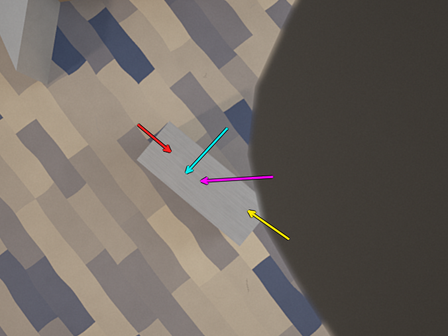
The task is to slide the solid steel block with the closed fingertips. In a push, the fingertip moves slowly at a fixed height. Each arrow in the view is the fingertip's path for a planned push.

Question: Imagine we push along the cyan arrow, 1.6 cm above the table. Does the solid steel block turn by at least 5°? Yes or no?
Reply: Yes
